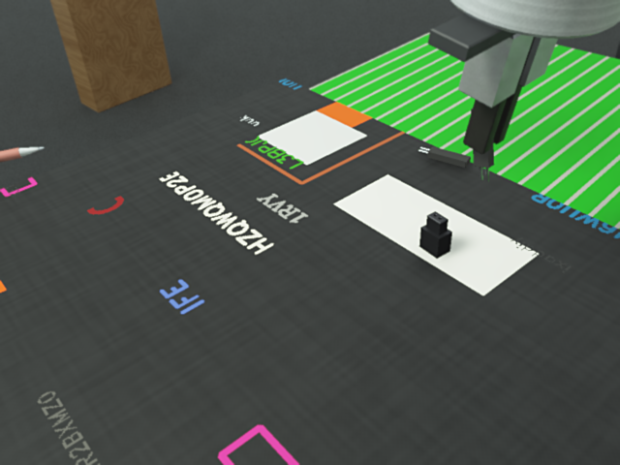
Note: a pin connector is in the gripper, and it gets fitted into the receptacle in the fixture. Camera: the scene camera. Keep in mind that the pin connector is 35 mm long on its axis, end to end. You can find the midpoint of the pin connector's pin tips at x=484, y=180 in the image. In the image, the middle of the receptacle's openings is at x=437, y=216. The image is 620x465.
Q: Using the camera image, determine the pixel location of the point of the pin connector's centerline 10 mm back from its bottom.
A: x=483, y=160
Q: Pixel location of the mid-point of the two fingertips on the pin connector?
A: x=482, y=143
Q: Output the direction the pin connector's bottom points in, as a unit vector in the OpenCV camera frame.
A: [0.18, 0.87, 0.46]
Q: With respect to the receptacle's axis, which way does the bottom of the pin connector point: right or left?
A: Right
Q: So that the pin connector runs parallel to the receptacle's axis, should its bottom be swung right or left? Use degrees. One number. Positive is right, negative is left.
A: -9
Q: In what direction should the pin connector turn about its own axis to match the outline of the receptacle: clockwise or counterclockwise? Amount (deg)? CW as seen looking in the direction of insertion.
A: Unclear from this view: probably between 42° clockwise and 1° counterclockwise. I'd look again from closer, or from another side.
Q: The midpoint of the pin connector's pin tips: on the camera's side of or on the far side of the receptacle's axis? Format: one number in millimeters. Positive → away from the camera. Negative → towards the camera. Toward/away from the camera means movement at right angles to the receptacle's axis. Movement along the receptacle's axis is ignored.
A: -19.1
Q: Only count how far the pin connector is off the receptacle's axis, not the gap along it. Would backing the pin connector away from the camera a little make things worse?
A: No
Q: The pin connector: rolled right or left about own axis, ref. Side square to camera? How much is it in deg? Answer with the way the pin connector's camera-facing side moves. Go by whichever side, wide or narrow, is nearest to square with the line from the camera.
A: Hard to tell from this view: somewhere between 42° left and 1° right. I'd look again from closer, or from another side.
